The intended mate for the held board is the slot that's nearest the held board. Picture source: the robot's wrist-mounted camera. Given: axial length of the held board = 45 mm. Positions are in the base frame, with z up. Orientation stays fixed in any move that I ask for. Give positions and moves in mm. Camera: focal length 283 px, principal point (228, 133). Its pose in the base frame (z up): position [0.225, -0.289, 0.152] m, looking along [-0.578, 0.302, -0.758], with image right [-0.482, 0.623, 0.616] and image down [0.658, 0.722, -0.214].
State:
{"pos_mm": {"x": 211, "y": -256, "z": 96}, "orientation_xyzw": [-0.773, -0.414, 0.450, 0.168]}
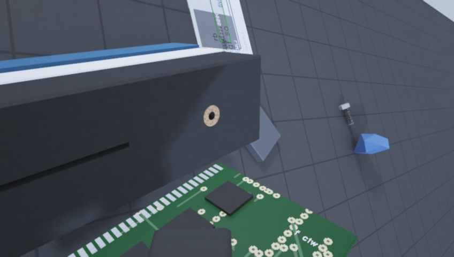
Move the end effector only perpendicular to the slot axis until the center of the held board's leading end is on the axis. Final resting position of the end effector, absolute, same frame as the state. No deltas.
{"x": 223, "y": -268, "z": 99}

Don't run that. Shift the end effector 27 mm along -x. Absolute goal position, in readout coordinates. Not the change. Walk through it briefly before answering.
Now at {"x": 211, "y": -256, "z": 96}
Move by {"x": -27, "y": 0, "z": 0}
x: 211 - 27 = 184
y: -256 + 0 = -256
z: 96 + 0 = 96
Final answer: {"x": 184, "y": -256, "z": 96}
